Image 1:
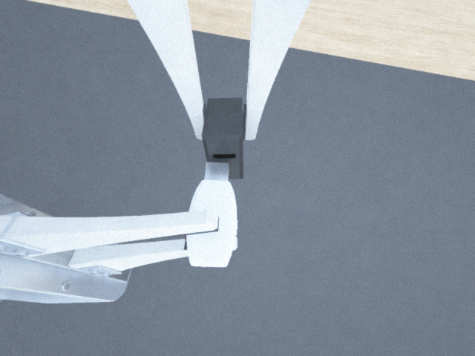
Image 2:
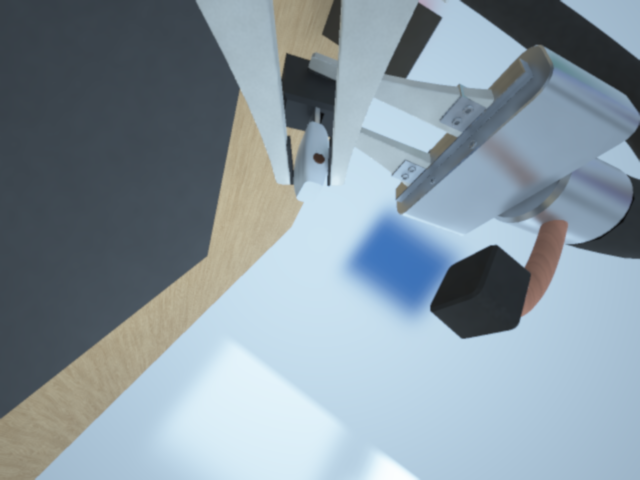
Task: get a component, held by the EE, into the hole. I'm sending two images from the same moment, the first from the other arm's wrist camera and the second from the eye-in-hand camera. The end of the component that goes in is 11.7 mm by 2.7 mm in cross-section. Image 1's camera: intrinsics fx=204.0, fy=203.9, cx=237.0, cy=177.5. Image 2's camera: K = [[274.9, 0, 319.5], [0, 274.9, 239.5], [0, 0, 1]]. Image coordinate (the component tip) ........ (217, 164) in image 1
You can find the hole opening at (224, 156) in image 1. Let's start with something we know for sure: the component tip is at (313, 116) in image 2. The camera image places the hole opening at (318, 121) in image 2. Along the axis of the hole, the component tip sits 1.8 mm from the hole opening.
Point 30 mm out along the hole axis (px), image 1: (221, 205)
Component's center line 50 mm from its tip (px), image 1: (208, 263)
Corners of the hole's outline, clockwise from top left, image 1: (212, 154), (235, 153), (235, 158), (213, 158)
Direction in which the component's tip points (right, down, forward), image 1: [0.01, -0.81, 0.59]
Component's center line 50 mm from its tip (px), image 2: (309, 192)
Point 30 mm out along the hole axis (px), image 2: (320, 164)
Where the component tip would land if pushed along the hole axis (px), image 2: (313, 114)
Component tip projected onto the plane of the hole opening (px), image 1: (217, 161)
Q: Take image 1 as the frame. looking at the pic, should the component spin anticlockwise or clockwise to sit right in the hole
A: anticlockwise
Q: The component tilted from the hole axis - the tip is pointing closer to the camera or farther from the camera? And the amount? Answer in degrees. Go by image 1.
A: Closer, 3°
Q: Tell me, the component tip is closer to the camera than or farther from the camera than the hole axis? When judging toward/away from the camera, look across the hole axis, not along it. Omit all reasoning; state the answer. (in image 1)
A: Farther
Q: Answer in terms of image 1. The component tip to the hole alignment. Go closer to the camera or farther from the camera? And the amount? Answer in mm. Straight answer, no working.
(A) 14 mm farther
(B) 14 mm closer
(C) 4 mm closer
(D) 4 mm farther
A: C
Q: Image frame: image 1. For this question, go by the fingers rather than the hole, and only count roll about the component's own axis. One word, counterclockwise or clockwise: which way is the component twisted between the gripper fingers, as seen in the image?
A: clockwise
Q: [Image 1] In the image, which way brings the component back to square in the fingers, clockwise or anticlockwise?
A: anticlockwise
